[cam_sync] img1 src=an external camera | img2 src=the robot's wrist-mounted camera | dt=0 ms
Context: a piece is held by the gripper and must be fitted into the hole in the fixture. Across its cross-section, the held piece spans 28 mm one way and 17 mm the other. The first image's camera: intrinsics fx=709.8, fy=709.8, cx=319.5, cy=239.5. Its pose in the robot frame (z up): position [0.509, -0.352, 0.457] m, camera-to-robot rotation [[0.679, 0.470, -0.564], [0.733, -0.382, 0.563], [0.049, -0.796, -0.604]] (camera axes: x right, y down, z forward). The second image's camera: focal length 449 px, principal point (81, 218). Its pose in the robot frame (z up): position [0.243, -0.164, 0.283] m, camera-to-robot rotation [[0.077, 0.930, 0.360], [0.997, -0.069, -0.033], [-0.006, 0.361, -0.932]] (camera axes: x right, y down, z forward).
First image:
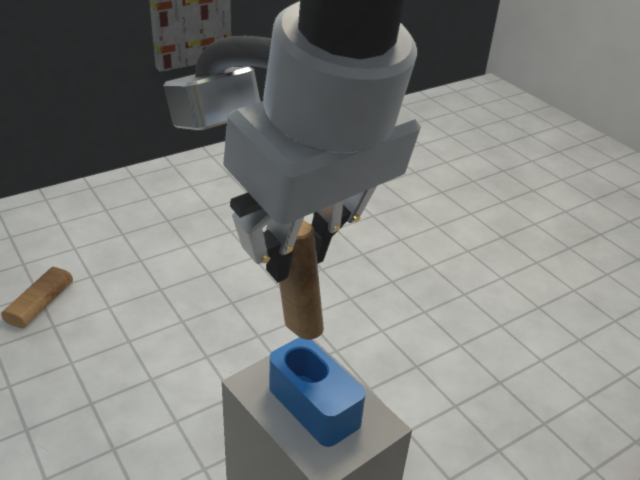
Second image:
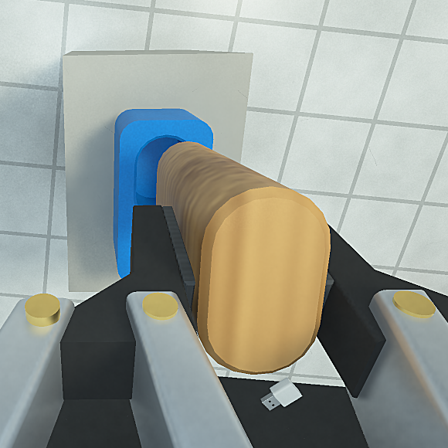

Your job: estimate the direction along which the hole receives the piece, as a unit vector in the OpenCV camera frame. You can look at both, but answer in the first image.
[-0.05, 0.80, 0.60]

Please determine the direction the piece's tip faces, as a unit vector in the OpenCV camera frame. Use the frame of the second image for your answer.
[0.08, -0.25, 0.97]

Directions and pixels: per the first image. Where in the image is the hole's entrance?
(306, 364)

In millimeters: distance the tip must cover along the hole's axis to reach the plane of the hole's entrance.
27 mm

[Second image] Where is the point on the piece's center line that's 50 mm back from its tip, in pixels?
(223, 237)

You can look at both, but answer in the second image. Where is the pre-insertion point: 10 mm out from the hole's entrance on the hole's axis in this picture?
(169, 189)

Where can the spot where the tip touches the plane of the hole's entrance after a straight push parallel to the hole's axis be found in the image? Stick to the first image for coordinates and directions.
(302, 358)

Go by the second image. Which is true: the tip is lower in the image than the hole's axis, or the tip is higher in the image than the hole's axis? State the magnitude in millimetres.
Higher, 5 mm

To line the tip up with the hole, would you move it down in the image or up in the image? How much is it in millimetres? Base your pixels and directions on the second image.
Down, 5 mm

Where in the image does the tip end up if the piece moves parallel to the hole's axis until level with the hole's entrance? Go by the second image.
(169, 165)

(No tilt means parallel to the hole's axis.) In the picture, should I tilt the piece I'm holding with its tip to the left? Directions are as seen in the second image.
Yes

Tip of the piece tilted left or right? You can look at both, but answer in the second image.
Right

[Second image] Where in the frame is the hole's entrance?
(164, 180)

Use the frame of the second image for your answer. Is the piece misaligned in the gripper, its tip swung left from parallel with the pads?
No

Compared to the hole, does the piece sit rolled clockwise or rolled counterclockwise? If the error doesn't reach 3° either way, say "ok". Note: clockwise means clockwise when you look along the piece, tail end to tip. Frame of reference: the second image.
ok

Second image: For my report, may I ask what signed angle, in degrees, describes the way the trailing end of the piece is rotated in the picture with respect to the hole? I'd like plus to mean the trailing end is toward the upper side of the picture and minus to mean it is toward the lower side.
+7°

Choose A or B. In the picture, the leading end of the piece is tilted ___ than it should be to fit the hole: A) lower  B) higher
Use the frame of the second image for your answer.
A

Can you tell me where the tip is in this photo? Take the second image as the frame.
(185, 188)

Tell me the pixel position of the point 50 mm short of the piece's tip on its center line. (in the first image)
(296, 260)

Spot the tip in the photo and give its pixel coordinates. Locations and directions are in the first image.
(304, 327)

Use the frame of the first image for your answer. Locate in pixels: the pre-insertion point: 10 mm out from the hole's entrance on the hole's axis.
(306, 352)

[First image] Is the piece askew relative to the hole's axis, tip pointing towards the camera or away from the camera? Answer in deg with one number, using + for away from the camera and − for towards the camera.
-3

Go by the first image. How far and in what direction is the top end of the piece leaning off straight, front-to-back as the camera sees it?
3° away from the camera

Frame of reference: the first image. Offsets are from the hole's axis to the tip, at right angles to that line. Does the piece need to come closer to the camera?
Yes.

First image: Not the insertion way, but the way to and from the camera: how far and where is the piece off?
5 mm too far from the camera
